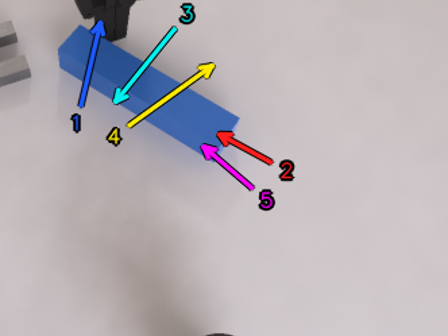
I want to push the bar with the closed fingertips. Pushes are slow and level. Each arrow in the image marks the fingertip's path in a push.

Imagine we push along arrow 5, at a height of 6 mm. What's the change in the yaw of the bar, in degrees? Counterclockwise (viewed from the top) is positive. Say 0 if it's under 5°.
0
